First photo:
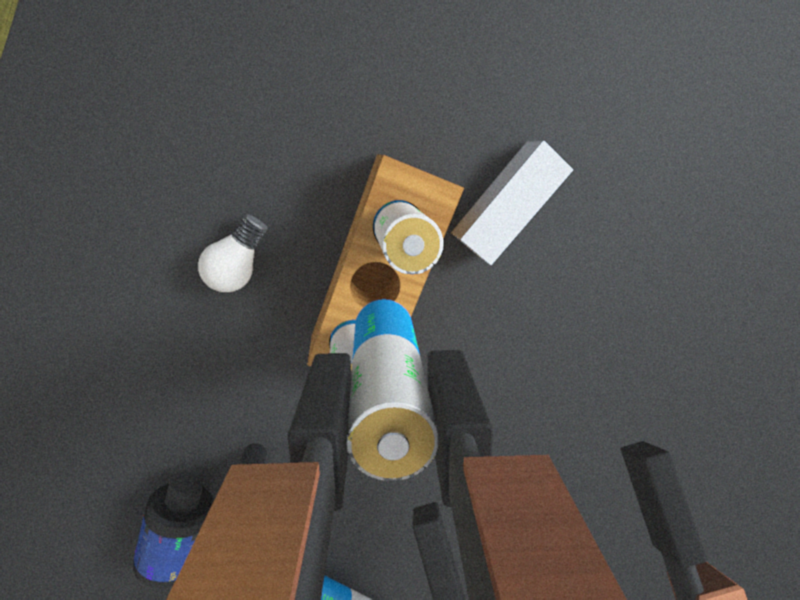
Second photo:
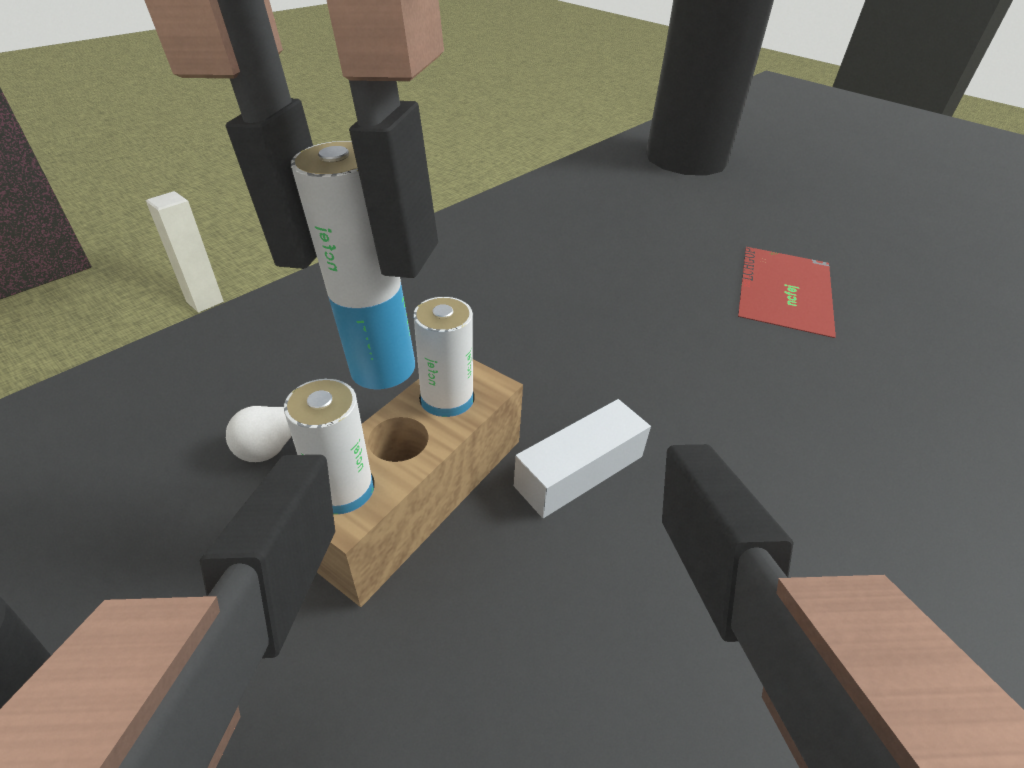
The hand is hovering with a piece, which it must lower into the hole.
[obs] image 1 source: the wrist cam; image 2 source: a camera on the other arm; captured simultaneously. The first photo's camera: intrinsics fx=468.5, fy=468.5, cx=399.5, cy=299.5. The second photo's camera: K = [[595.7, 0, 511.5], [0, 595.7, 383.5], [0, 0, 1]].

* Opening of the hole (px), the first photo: (375, 286)
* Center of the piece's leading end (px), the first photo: (383, 326)
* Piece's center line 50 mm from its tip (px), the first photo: (389, 397)
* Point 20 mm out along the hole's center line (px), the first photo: (379, 300)
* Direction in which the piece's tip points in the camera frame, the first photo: [-0.06, -0.33, 0.94]
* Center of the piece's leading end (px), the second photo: (383, 367)
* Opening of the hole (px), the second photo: (398, 438)
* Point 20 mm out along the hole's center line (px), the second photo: (393, 400)
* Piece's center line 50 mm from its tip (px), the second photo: (351, 230)
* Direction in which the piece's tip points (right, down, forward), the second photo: [0.02, 0.72, 0.69]
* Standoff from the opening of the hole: 39 mm
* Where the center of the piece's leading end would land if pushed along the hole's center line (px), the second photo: (394, 446)
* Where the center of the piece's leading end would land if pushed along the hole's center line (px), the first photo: (375, 295)

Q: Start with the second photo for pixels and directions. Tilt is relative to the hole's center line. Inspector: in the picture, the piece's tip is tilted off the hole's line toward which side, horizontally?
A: Right

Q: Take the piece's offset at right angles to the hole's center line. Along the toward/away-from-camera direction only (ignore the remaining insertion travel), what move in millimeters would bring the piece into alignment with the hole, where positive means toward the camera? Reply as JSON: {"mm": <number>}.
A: {"mm": -4}

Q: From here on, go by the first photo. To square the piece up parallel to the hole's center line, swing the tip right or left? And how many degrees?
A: Left, 4°

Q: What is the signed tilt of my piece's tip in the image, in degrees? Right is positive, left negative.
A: 4°
